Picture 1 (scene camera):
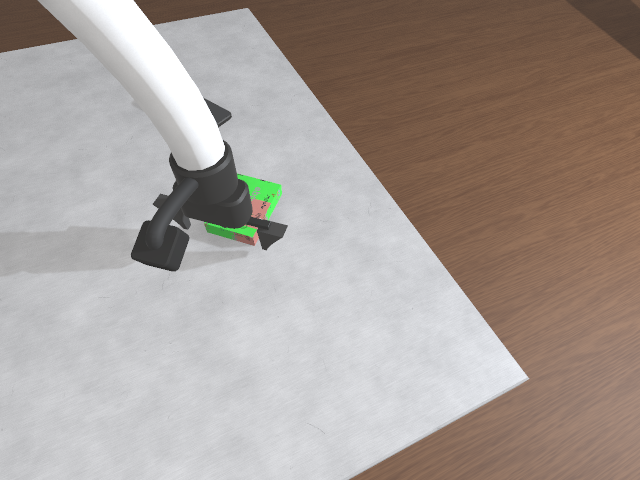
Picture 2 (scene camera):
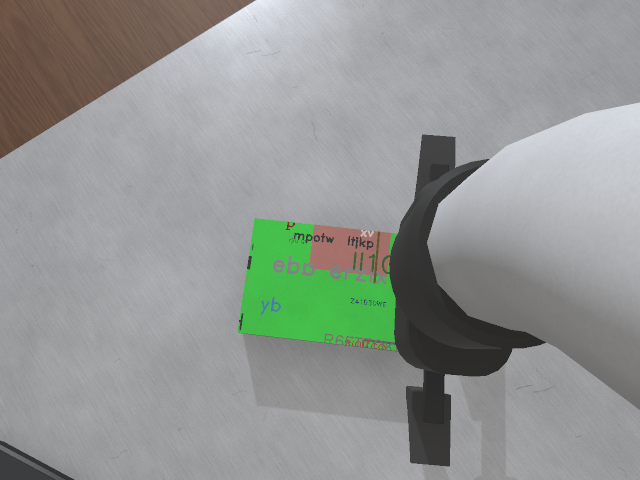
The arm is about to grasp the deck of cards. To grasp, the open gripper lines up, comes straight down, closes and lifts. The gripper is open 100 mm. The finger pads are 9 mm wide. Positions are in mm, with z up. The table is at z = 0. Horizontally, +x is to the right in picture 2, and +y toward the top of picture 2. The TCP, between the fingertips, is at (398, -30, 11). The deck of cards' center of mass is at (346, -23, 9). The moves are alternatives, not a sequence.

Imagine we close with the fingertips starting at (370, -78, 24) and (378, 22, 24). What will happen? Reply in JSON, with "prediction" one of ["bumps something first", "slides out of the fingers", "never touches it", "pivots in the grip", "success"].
{"prediction": "never touches it"}

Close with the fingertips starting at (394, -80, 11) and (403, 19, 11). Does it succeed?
No

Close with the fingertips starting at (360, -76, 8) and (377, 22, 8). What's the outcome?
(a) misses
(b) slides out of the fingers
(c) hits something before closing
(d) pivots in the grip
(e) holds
e

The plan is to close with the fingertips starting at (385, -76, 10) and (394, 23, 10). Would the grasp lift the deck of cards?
Yes

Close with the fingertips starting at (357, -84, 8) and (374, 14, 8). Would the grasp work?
Yes

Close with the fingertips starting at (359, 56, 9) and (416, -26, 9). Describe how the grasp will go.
It slips out as the fingers close.

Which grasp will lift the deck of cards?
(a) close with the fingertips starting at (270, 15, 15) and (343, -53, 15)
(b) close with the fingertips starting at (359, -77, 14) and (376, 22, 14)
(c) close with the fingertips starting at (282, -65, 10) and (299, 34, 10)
(b)

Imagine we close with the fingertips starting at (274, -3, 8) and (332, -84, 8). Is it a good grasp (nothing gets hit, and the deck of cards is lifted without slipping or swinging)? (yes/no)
no

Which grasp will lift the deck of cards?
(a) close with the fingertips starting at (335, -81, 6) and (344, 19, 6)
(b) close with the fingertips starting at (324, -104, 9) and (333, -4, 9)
(a)

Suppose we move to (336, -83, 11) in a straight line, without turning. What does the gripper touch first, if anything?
The deck of cards
